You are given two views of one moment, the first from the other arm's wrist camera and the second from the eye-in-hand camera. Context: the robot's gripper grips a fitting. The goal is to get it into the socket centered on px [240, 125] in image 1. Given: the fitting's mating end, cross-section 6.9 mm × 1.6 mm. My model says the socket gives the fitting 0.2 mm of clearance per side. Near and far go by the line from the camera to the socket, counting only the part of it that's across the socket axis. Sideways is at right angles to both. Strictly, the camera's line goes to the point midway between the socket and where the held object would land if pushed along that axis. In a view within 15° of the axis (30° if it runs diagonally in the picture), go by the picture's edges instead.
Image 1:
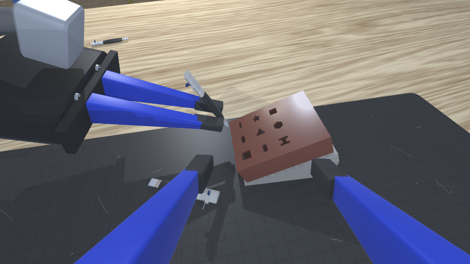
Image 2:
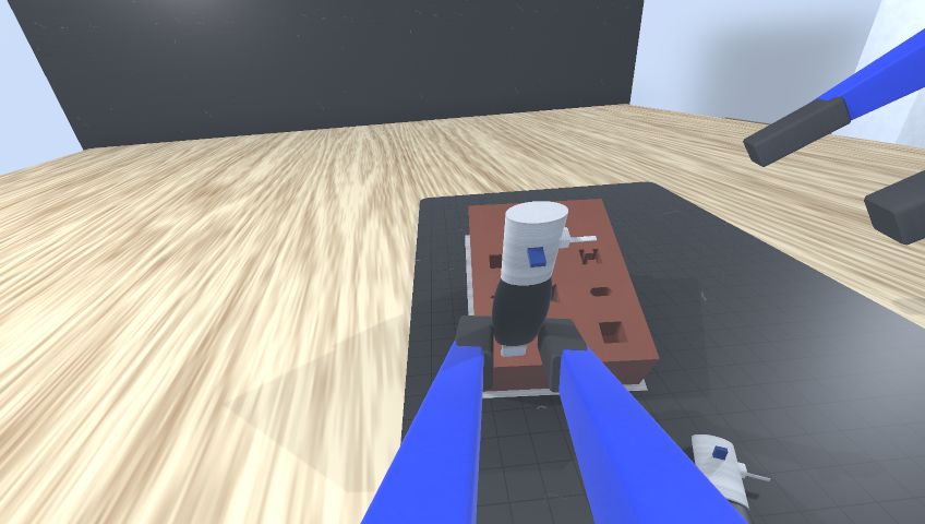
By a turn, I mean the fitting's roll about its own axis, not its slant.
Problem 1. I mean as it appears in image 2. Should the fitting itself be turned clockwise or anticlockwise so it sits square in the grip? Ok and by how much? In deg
Clockwise, 8°
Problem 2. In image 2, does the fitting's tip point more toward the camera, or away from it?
Away
